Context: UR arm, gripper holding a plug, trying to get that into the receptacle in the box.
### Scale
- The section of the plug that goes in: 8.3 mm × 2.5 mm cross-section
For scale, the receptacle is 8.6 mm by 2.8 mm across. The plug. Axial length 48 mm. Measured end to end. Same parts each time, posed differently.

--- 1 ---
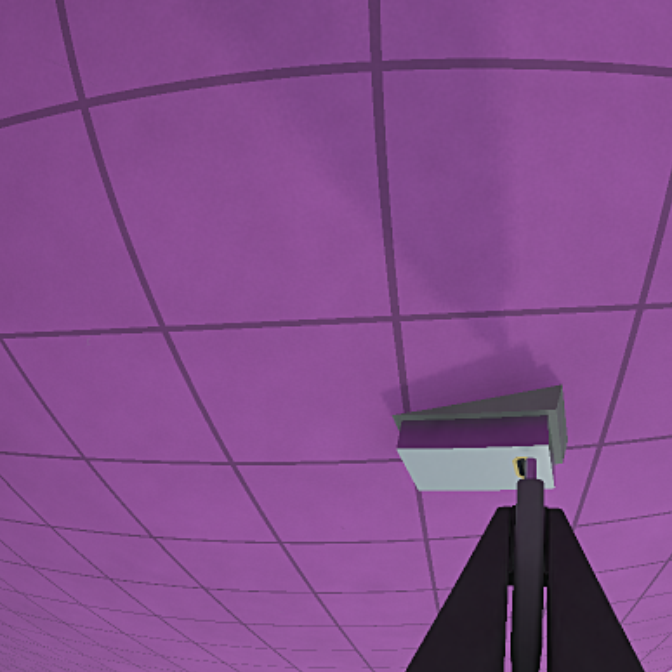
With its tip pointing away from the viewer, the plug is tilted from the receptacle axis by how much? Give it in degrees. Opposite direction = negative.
0
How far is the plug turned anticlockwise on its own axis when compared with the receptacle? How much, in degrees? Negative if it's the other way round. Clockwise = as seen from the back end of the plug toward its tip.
-7

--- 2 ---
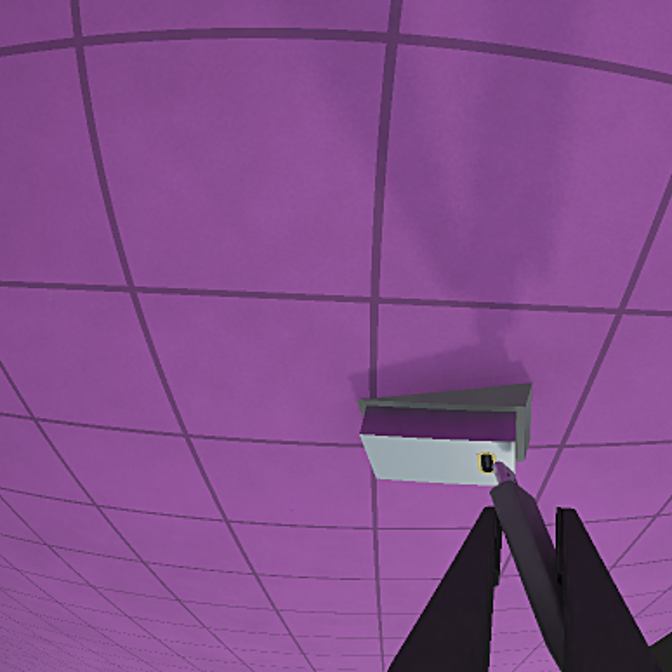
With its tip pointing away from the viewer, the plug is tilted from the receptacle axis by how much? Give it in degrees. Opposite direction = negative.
2
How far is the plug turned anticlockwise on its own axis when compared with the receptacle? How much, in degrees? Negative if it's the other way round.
25

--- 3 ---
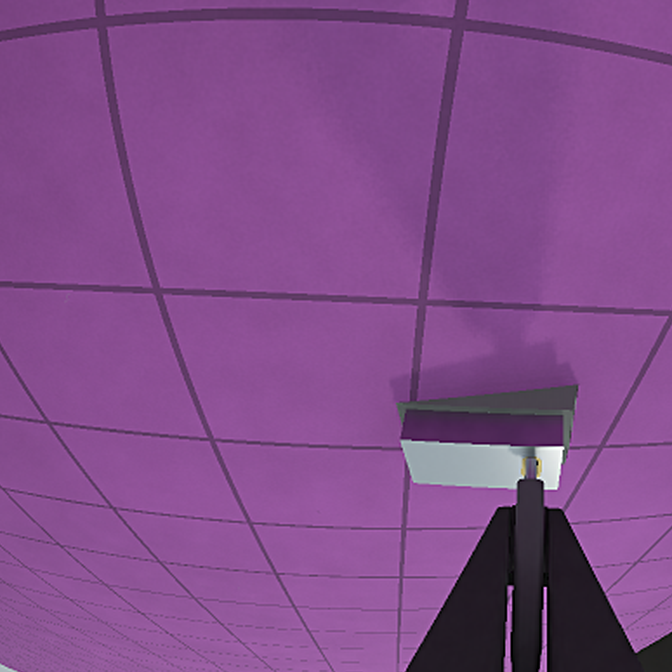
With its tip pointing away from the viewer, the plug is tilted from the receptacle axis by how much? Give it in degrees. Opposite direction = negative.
2
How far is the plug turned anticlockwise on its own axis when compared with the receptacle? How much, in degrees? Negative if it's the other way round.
0

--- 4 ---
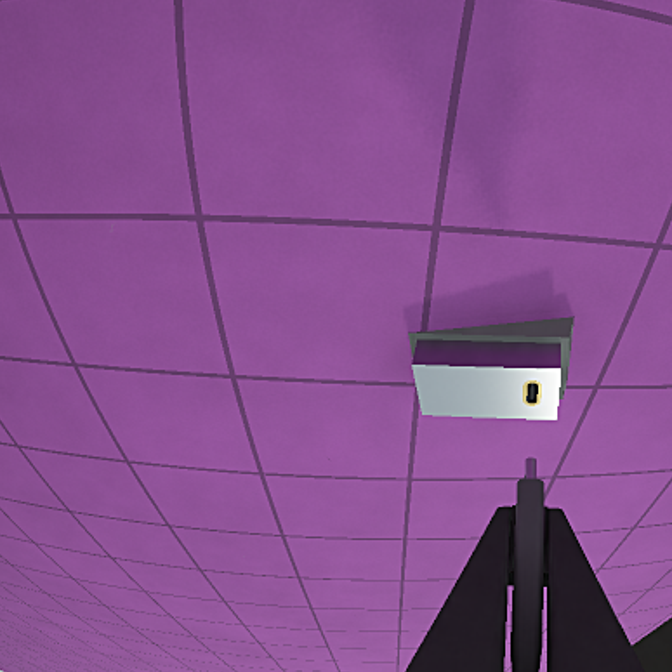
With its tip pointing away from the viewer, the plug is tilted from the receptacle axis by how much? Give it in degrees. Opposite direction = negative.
0
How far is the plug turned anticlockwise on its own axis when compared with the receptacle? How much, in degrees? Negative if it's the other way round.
0

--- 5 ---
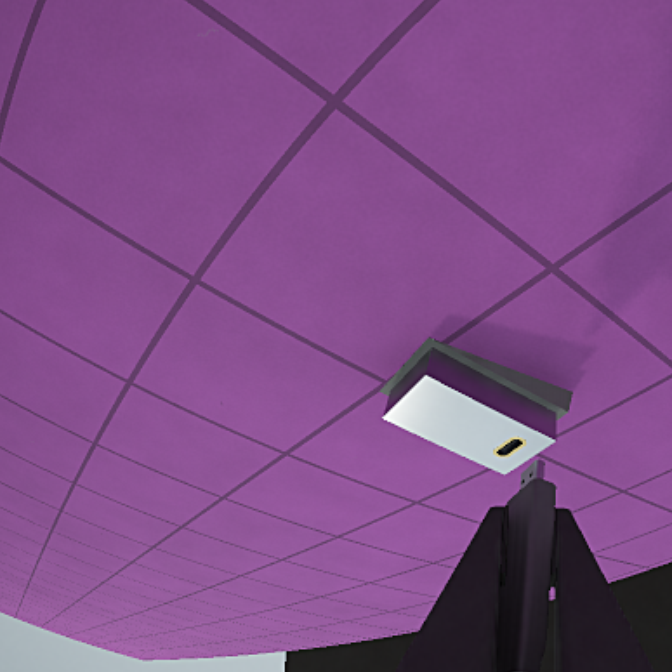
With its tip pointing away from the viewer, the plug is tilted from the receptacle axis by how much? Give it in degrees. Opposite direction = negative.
2
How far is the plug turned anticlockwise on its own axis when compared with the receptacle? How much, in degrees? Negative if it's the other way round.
9

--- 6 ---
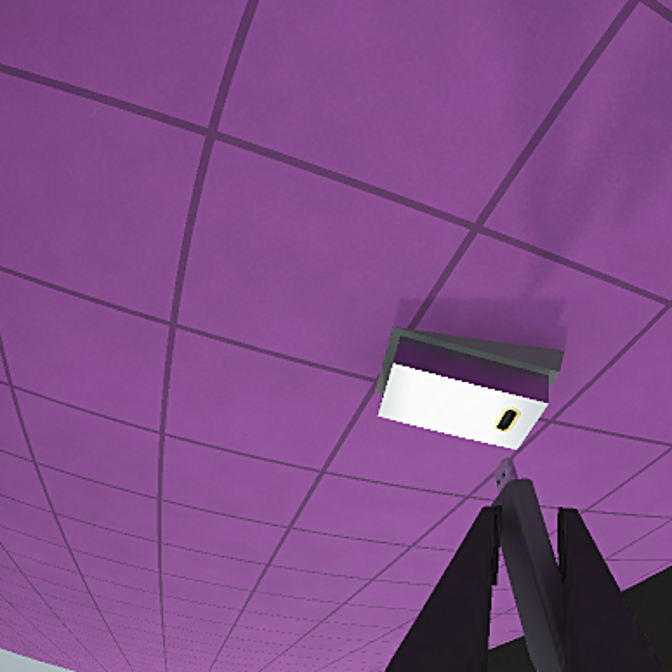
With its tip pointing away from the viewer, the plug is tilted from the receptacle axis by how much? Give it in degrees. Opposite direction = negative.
-5
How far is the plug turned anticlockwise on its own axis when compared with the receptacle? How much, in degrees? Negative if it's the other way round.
1

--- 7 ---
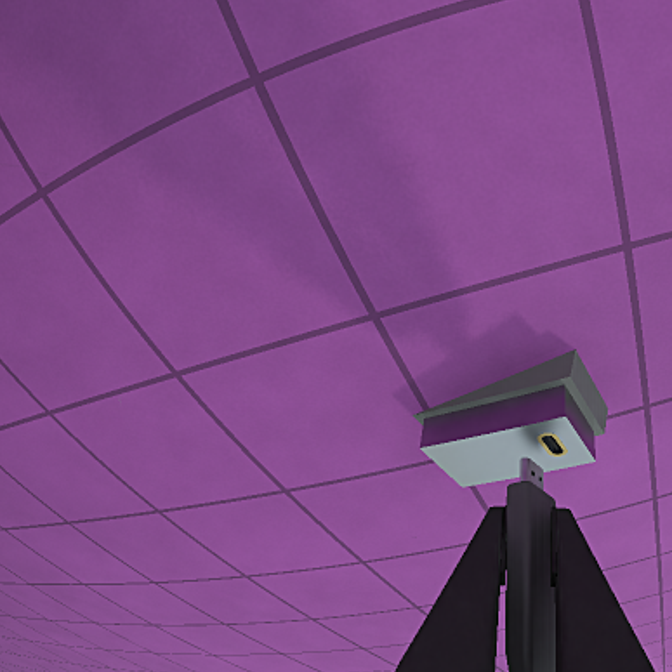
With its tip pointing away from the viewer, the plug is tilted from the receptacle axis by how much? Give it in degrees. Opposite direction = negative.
-4
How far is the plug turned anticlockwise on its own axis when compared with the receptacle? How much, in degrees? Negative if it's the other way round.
5

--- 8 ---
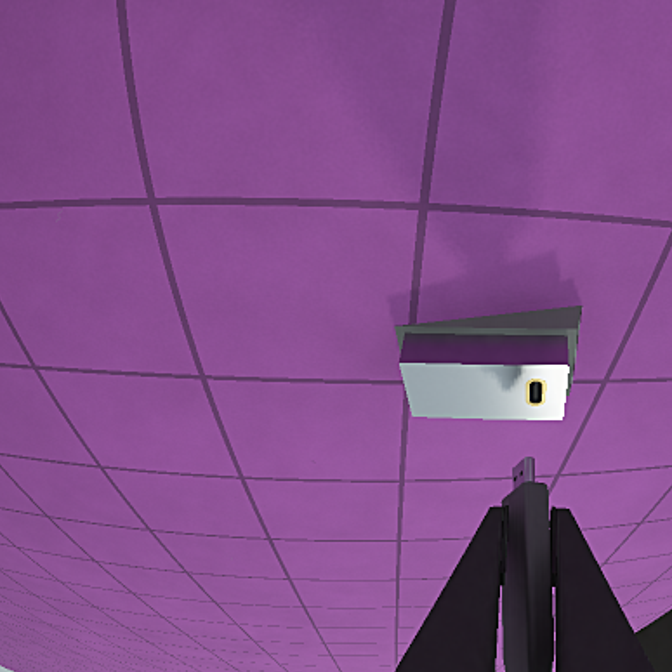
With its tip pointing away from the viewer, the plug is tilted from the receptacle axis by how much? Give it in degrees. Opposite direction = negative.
-6
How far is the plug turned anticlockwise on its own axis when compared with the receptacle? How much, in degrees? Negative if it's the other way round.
-23
